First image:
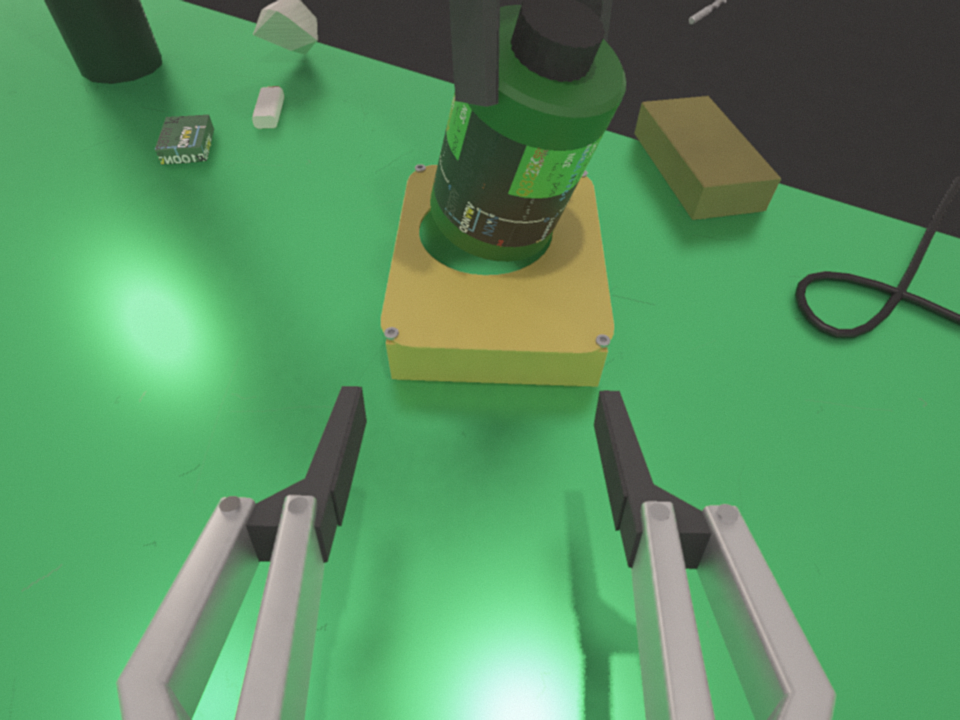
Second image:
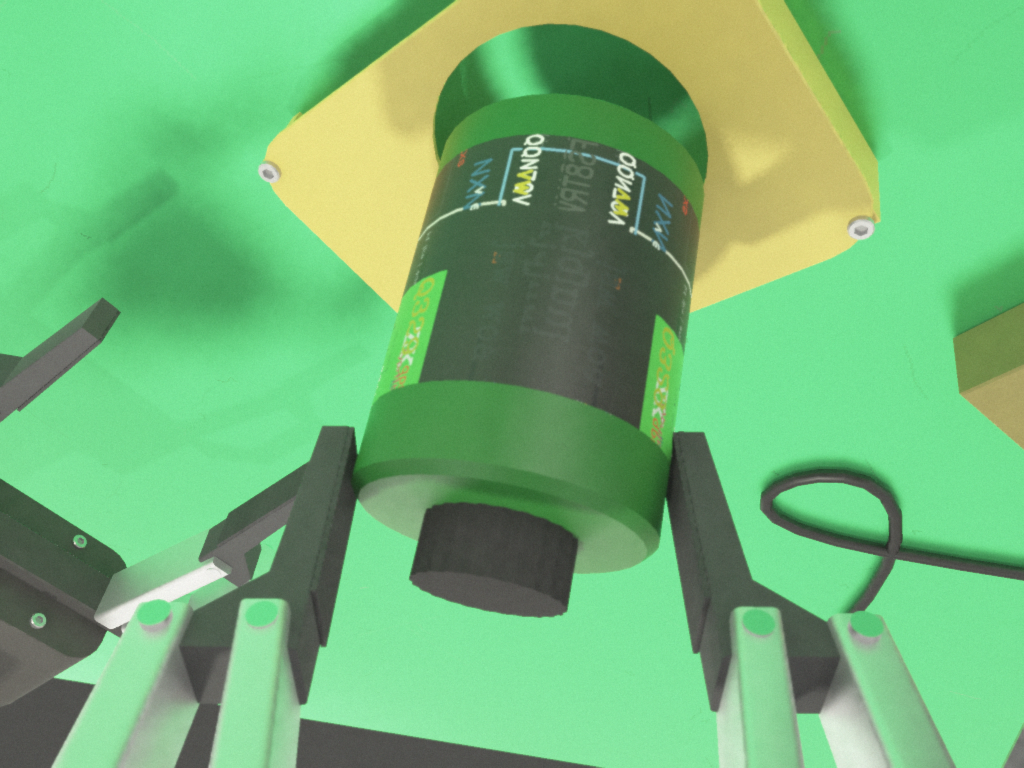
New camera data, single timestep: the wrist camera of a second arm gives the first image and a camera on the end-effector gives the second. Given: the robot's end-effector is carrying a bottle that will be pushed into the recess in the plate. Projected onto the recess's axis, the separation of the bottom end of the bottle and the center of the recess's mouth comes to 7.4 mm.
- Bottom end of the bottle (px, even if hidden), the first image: (491, 213)
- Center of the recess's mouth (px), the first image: (485, 229)
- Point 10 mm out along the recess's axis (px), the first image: (486, 211)
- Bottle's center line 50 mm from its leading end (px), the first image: (525, 122)
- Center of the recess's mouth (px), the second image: (566, 157)
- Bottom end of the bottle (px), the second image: (572, 181)
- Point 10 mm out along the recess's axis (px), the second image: (557, 183)
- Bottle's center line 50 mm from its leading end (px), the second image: (529, 389)
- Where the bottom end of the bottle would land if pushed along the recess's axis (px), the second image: (578, 161)
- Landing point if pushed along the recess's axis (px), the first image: (490, 227)
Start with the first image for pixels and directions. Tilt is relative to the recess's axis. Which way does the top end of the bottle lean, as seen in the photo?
Right
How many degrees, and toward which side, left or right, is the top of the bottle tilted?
13 degrees, right
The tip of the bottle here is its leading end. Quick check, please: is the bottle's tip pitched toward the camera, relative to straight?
No
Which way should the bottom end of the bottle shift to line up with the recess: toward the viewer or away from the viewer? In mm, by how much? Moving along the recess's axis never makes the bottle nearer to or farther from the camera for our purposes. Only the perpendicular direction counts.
Toward, 2 mm
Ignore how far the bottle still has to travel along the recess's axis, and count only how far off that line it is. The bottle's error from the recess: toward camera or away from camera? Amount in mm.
Away from camera, 2 mm.
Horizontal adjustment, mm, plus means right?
-2 mm
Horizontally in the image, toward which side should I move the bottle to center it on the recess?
The left.
